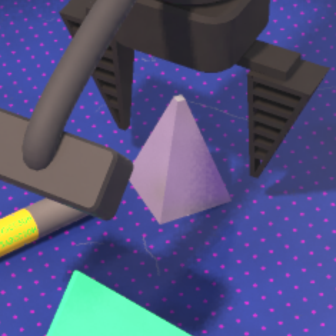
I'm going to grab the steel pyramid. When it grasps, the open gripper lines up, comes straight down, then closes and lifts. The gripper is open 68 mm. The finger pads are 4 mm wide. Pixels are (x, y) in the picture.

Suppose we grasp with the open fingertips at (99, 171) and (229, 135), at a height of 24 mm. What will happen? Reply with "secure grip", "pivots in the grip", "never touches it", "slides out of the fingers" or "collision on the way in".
secure grip
